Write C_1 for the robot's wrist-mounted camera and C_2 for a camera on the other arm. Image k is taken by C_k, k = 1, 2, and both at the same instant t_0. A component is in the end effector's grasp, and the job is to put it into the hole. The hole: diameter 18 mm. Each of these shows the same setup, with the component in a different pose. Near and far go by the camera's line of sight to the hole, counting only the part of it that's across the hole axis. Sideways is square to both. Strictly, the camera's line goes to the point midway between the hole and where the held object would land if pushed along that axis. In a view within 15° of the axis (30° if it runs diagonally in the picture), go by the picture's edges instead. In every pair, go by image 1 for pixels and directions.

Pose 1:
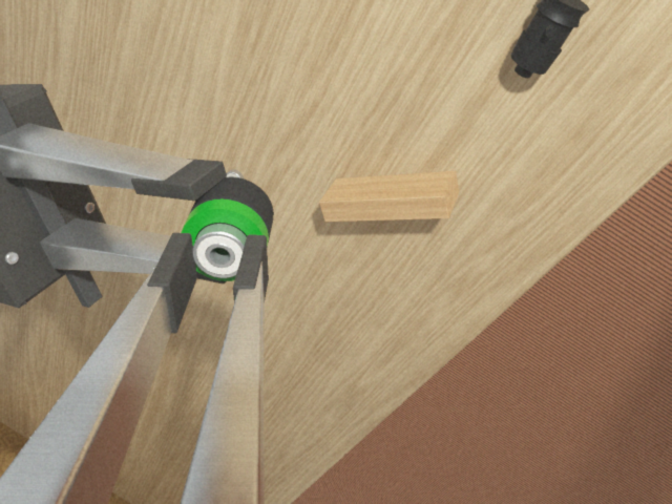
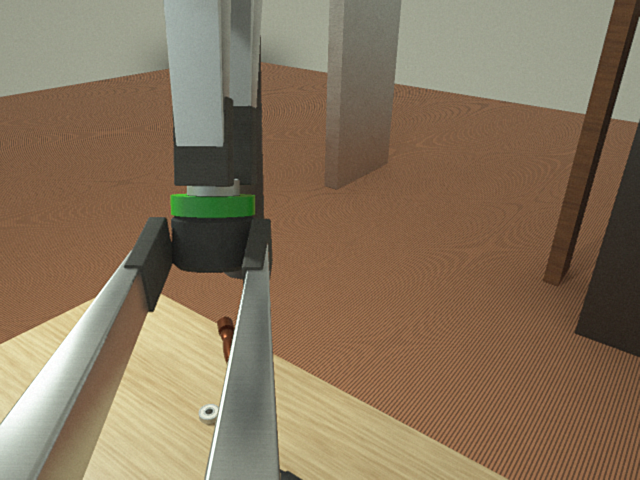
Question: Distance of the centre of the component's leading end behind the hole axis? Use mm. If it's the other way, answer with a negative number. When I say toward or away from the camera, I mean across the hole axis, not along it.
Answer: 0
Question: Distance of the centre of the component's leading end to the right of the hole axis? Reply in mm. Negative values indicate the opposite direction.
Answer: 0
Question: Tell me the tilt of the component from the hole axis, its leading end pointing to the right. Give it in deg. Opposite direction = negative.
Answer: 0
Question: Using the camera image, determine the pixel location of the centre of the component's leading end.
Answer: [223, 247]
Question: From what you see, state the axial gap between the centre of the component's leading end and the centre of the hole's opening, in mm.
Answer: 0

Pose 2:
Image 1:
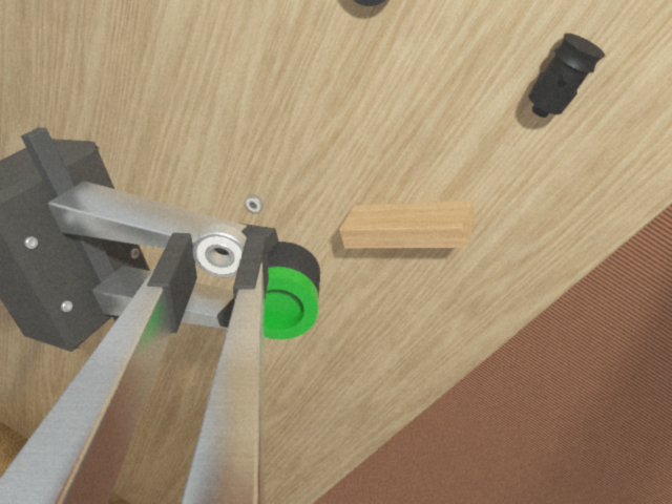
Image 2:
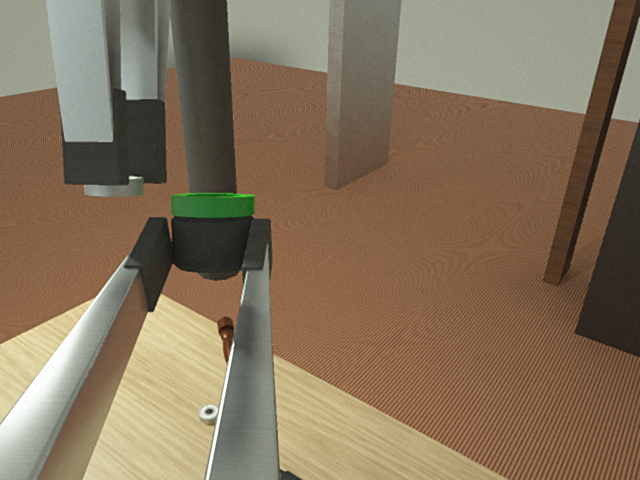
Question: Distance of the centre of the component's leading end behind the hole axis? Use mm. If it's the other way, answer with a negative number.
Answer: -21
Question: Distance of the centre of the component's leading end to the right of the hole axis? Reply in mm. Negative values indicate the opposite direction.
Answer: -22
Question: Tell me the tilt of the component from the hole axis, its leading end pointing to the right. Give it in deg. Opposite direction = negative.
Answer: 1
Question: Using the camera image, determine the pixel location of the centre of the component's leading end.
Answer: [223, 246]
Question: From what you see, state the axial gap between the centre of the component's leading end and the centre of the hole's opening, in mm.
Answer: 1

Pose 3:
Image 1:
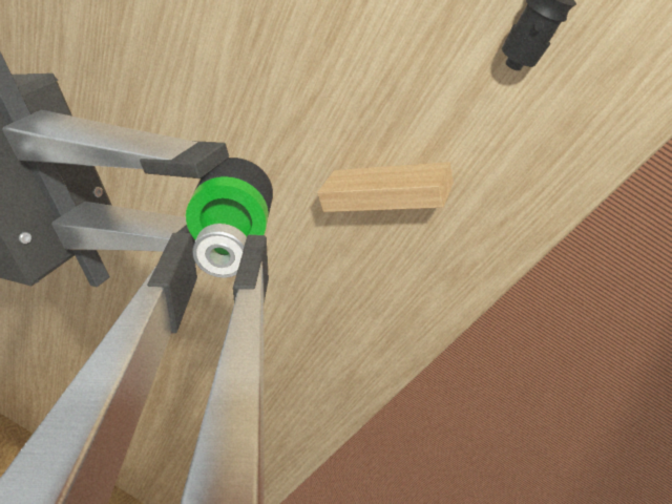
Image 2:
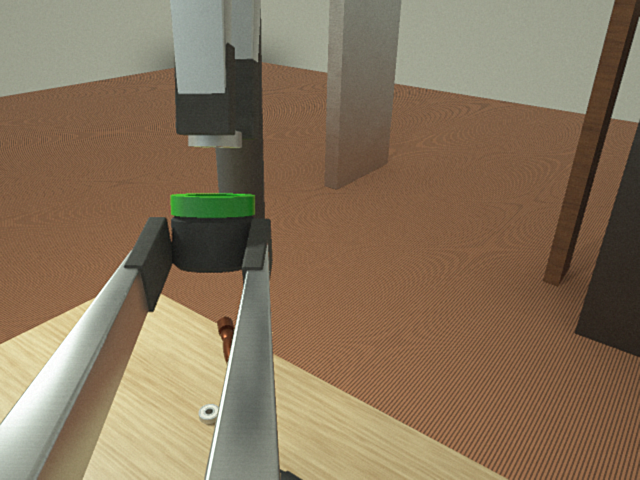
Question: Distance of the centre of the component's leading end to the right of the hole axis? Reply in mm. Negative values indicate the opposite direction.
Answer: 2
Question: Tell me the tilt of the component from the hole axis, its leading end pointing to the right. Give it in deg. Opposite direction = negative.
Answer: 0
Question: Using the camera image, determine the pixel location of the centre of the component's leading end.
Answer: [223, 246]
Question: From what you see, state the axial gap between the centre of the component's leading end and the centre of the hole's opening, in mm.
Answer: 16

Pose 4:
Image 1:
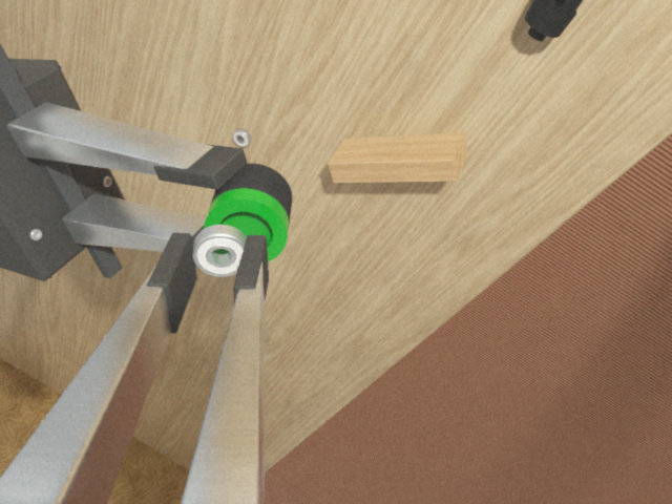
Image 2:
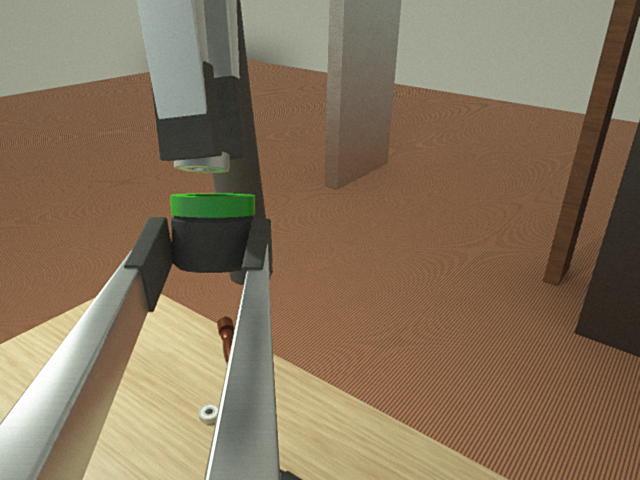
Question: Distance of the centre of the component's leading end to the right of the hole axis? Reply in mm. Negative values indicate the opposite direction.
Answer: -6
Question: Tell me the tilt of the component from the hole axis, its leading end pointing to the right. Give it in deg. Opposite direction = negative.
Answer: -7
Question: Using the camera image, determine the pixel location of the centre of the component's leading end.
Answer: [221, 246]
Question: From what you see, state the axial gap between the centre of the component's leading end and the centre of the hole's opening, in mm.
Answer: 8

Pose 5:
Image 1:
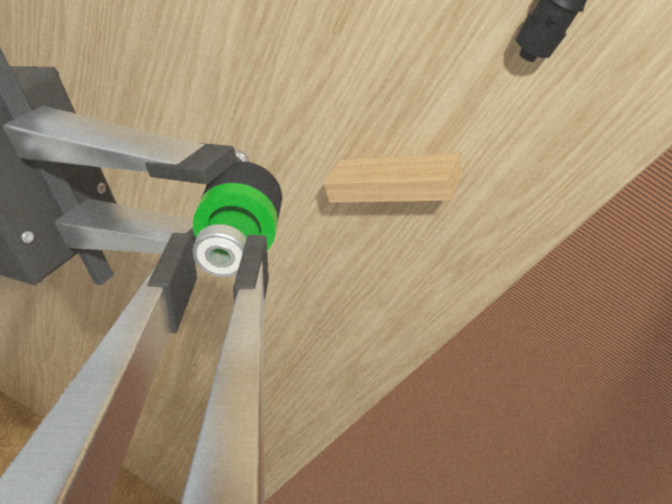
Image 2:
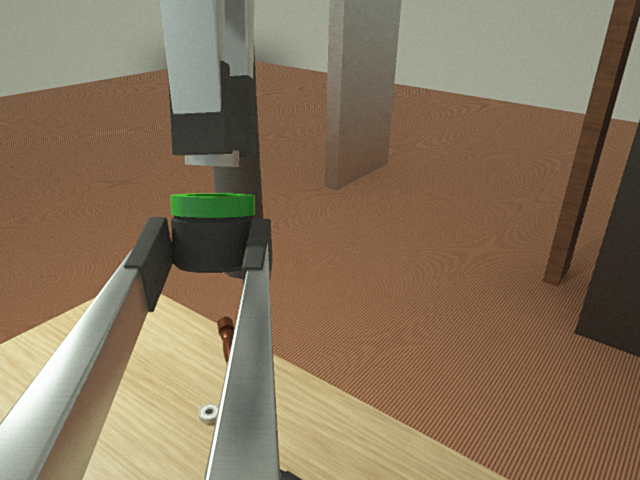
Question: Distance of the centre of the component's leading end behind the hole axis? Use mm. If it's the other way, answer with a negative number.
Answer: 1
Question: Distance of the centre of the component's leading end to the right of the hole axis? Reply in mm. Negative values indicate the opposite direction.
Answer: -2
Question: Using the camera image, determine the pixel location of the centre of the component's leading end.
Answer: [223, 246]
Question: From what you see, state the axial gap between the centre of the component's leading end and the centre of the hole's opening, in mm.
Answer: 10
